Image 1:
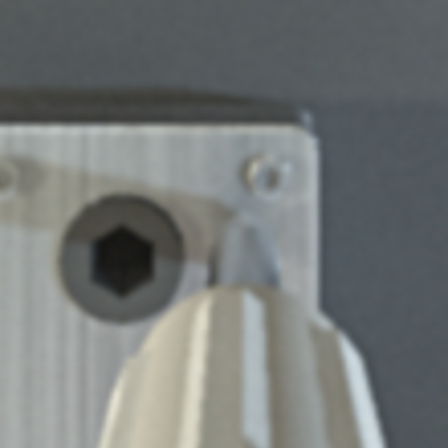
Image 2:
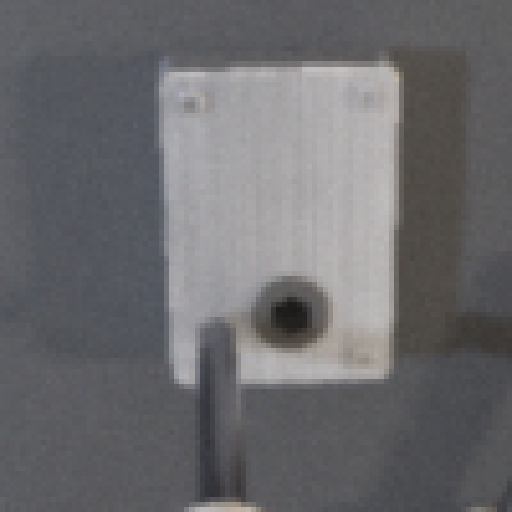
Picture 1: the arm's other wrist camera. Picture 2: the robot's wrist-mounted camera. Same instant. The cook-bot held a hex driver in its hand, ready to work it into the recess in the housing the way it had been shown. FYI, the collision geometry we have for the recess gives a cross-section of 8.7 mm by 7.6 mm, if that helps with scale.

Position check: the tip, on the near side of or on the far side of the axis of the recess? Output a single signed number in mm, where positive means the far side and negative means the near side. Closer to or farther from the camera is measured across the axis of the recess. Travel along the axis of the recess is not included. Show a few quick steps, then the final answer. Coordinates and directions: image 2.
Image 2: tip at (216, 333), recess at (291, 316)
Image 1: tip at (244, 244), recess at (121, 261)
Let g be the gap along the axis, d the offset away from image 2's camera, and s the offset to the right in image 2
s ≈ -14.3 mm
In image 2 it looks 1.1 mm out along the axis: 0.42 g + 0.9 d + 0.06 s = 1.1
In image 1 it looks -4.9 mm out along the axis: 0.3 g - 0.91 d + 0.28 s = -4.9
Solving: g = 1.5 mm, d = 1.5 mm
=> 1.5
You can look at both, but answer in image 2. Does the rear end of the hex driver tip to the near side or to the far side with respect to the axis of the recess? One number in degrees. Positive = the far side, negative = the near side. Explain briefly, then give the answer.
If it were straight, the hex driver would be seen about 25° from end-on
It's seen about 31° from end-on
Its rear end leans 31 - 25 = 6° to the far side, so its tip points to the near side
=> 6
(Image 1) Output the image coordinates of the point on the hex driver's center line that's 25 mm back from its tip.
(244, 293)
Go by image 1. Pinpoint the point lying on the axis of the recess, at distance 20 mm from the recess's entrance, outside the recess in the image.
(107, 320)
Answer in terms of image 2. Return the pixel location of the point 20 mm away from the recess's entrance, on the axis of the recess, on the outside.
(298, 364)
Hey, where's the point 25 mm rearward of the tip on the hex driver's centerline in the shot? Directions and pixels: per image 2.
(218, 408)
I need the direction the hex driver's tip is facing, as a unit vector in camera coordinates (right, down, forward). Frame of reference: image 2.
[-0.01, -0.50, 0.87]
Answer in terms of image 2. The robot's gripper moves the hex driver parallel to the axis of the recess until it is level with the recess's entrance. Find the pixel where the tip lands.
(216, 330)
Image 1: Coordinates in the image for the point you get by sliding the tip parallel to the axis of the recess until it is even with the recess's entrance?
(244, 240)
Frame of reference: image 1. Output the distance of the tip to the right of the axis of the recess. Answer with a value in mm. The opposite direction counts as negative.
13.8
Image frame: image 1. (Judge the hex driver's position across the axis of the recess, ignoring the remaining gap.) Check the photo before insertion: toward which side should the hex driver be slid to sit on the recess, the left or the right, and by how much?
The left, 13.8 mm
